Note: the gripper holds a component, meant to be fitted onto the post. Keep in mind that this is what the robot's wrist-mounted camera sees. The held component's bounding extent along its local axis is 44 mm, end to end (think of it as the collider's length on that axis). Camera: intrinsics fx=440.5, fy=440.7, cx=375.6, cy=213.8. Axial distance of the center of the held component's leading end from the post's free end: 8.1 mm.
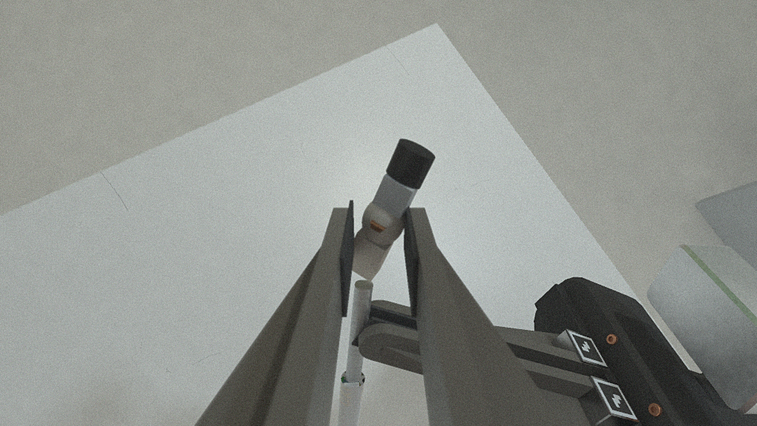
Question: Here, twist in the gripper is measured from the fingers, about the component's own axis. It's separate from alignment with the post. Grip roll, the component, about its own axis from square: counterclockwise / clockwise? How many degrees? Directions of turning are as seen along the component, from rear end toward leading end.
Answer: Clockwise, 25 deg
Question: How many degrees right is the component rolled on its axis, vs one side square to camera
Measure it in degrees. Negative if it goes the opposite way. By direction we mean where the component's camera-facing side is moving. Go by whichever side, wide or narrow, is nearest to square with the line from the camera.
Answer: -10
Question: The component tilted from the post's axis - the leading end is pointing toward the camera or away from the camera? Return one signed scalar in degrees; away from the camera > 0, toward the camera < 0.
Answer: -2
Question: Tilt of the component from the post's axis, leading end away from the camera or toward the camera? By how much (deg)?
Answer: Toward, 2 deg
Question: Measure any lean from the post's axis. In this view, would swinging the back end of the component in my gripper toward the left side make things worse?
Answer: No
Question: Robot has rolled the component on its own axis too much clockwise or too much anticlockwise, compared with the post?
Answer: clockwise
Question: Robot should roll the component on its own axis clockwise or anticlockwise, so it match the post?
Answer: anticlockwise
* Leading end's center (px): [361, 267]
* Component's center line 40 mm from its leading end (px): [411, 161]
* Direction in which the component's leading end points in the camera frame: [-0.35, 0.77, 0.54]
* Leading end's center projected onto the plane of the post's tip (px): [359, 285]
